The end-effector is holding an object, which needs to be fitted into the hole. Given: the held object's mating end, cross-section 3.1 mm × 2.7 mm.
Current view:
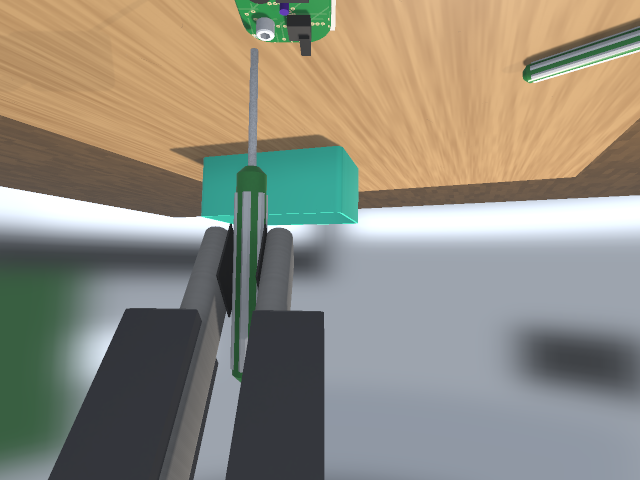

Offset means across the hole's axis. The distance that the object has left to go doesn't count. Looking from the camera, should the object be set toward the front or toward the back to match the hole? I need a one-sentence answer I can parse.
It should be set toward the front.
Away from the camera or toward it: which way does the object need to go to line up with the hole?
toward
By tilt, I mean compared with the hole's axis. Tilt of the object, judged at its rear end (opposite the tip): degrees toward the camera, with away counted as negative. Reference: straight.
-2.1°
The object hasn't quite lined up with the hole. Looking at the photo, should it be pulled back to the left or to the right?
It should be pulled back to the right.
